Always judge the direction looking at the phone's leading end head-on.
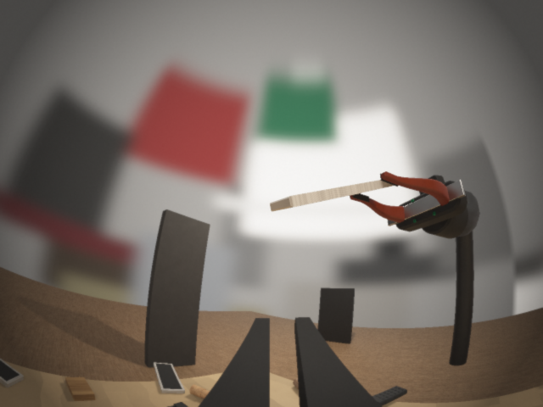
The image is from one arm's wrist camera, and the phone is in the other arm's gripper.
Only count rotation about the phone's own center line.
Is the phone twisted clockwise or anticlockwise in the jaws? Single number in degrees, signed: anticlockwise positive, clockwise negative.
-13
